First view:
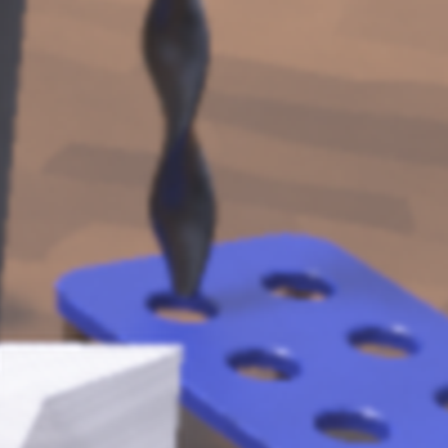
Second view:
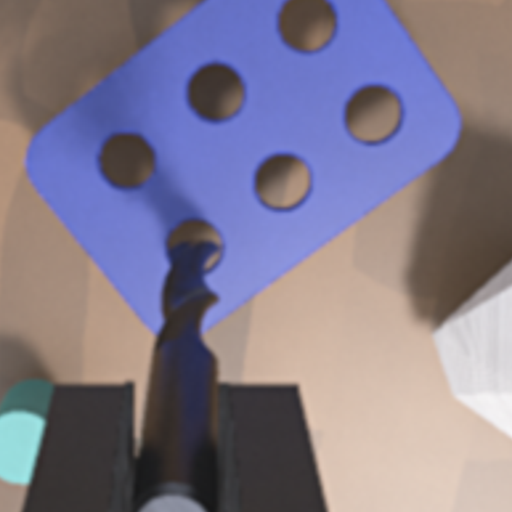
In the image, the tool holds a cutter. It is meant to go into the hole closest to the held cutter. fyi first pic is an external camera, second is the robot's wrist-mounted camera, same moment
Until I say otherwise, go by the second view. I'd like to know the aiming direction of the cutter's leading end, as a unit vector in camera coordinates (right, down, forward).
[0.02, -0.38, 0.92]

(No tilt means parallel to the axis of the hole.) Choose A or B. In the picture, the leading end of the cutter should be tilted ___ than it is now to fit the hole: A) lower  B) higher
A

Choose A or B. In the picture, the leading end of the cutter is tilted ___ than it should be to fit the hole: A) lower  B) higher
B

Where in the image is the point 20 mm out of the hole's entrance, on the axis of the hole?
(193,269)

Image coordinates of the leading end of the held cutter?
(193,251)

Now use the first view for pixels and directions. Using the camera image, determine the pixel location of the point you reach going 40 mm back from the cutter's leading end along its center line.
(175,53)

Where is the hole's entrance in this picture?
(182,305)

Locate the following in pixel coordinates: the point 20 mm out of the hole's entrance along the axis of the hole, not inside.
(193,192)

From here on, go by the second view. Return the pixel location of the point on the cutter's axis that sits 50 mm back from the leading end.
(186,349)

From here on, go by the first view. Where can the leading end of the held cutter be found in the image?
(185,284)

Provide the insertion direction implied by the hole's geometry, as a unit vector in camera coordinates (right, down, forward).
[-0.06, 0.96, 0.27]

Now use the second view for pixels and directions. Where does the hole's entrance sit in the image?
(194,248)

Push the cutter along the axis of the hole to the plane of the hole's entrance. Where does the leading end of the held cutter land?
(194,247)

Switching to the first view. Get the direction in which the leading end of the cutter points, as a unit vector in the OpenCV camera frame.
[0.06, 0.97, 0.24]

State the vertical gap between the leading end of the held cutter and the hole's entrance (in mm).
3.6 mm

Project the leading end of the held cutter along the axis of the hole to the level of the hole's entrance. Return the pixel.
(183,304)

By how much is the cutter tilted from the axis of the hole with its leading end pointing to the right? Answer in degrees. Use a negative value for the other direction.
7

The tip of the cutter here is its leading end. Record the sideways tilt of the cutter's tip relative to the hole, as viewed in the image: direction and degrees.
Right, 7°
